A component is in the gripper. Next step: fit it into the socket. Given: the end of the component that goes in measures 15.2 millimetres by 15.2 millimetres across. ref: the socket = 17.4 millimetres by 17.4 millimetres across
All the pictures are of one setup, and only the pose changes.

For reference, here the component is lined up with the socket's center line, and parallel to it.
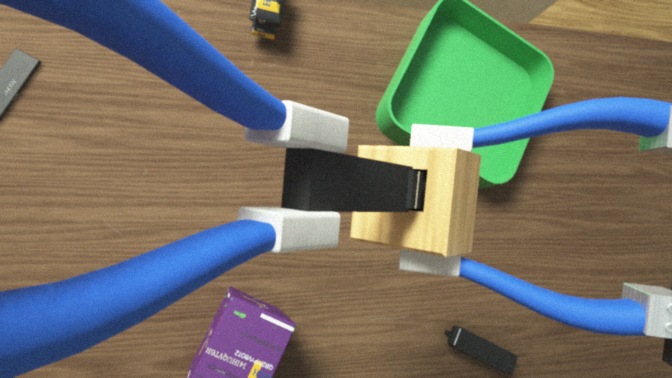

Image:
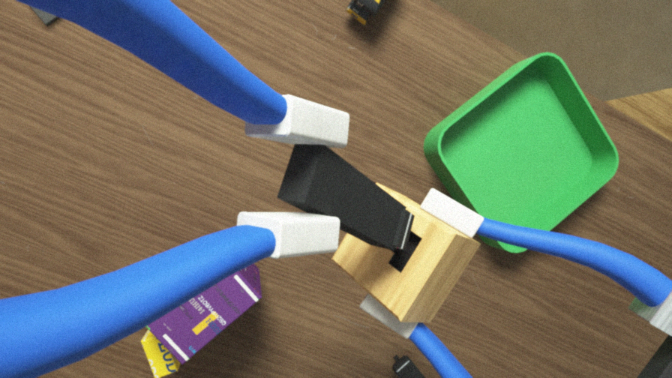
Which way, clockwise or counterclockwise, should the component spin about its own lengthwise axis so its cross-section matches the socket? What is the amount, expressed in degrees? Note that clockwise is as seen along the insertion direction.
Clockwise, 21 degrees

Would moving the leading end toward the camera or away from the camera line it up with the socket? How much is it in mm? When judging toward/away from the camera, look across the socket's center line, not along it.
Away, 2 mm

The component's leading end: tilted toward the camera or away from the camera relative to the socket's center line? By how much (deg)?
Away, 4 degrees

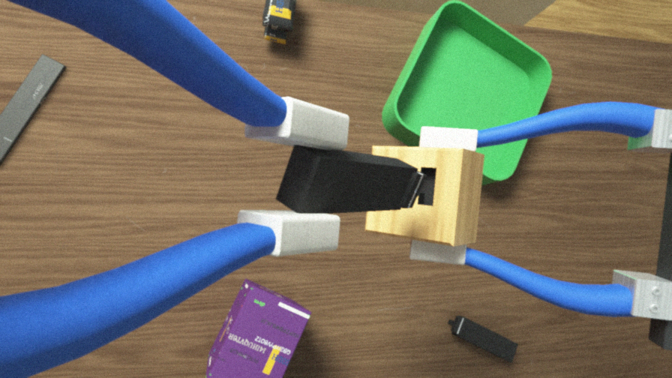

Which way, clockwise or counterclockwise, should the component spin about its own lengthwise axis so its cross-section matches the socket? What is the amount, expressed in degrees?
Counterclockwise, 21 degrees

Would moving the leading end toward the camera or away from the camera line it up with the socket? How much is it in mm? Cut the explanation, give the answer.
Away, 5 mm

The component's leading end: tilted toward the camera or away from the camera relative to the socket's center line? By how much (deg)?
0 degrees

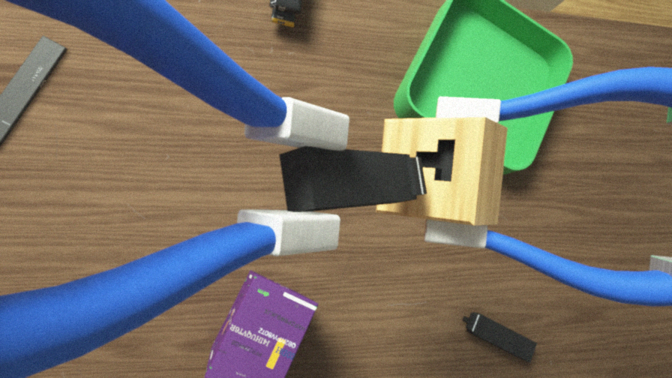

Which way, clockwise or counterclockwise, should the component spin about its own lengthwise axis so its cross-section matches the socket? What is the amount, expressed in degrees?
Clockwise, 14 degrees

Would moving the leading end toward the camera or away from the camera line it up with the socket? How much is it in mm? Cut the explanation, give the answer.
Toward, 5 mm

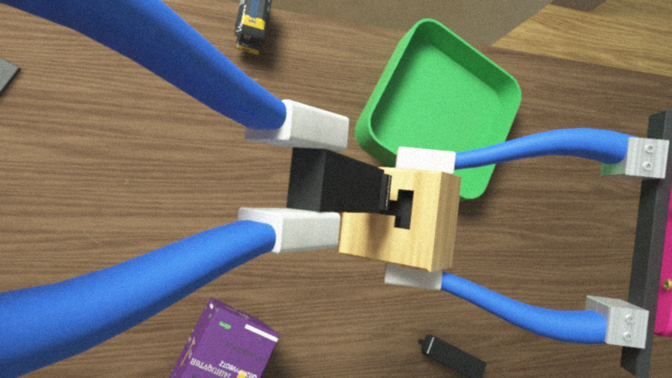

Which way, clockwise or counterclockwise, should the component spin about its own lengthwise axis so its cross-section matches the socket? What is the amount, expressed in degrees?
0 degrees

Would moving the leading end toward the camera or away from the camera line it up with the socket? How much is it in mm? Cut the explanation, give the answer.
Toward, 5 mm

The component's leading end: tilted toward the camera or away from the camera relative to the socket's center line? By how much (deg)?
Away, 11 degrees

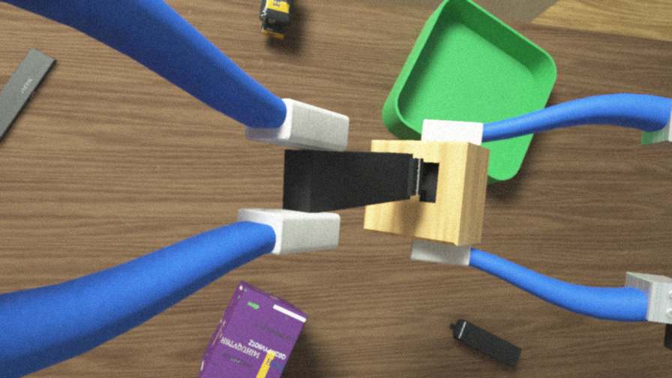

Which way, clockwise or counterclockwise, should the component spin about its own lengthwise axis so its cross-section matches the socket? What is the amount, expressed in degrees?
Counterclockwise, 1 degree

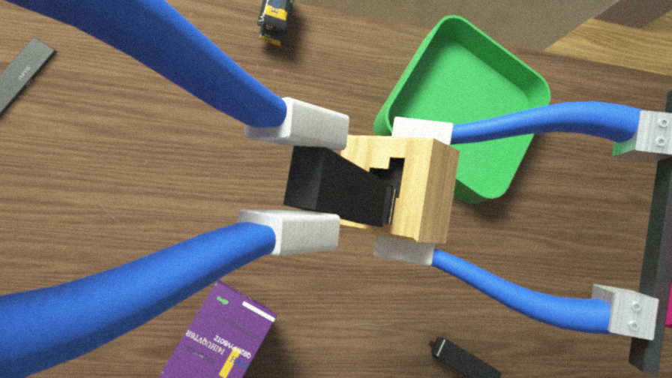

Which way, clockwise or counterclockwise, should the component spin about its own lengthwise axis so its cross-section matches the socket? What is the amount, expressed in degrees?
Clockwise, 1 degree

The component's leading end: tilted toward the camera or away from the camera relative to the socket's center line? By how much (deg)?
Away, 13 degrees

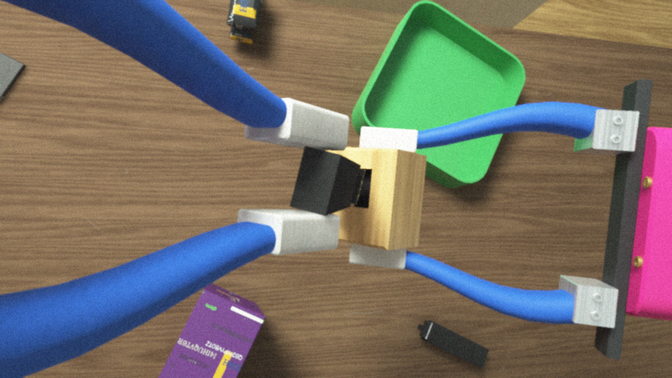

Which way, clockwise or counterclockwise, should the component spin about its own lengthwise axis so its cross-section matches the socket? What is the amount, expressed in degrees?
Counterclockwise, 9 degrees

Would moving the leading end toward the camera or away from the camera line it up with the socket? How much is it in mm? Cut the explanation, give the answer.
Toward, 2 mm

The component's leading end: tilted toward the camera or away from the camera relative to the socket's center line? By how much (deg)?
Away, 28 degrees
